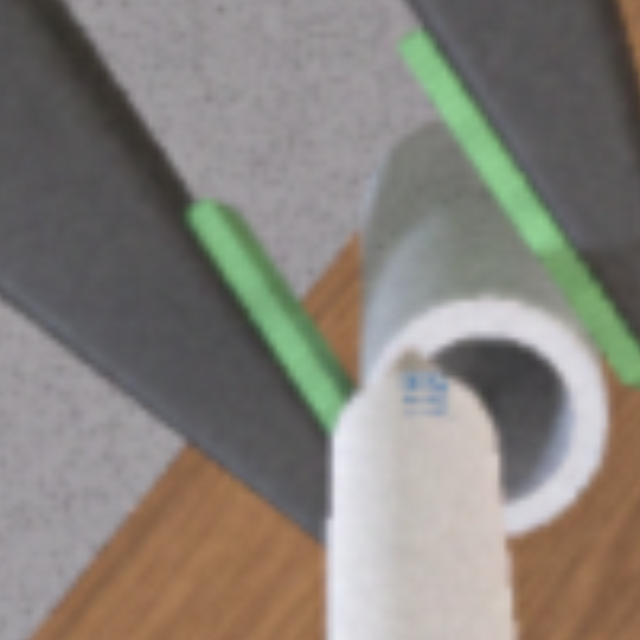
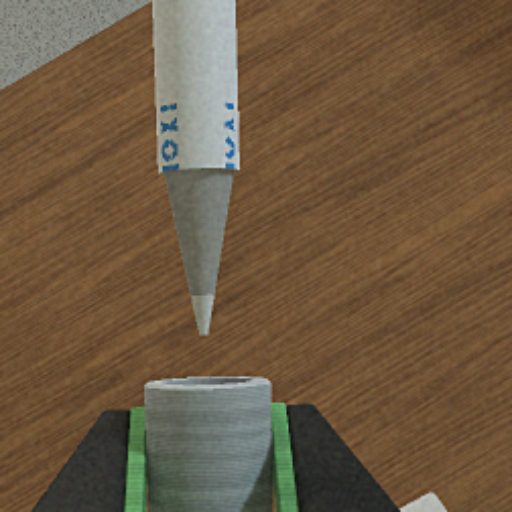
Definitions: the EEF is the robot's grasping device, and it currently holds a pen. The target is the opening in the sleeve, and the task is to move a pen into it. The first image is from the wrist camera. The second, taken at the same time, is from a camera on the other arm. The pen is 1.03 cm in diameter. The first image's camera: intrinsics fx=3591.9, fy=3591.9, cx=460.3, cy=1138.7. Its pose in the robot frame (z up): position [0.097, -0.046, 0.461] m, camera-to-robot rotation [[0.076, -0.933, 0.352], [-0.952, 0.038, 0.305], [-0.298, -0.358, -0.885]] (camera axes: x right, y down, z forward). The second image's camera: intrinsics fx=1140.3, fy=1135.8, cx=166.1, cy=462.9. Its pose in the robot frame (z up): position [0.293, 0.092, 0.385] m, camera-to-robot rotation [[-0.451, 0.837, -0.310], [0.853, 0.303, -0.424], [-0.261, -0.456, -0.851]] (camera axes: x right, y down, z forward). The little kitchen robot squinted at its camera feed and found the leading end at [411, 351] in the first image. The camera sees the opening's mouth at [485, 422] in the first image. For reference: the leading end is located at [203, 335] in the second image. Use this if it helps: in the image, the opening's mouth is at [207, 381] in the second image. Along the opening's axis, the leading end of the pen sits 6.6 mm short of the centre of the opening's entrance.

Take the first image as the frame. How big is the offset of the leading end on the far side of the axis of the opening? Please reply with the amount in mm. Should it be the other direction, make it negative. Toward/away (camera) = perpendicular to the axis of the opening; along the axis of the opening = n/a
-7.5
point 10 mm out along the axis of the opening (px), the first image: [490, 469]
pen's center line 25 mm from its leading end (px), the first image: [415, 475]
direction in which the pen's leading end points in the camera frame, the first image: [-0.02, -0.50, 0.87]
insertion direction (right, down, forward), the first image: [-0.02, -0.50, 0.87]
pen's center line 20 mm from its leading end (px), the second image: [199, 176]
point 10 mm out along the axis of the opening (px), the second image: [205, 308]
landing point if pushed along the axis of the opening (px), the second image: [205, 386]
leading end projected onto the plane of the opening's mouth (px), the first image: [410, 321]
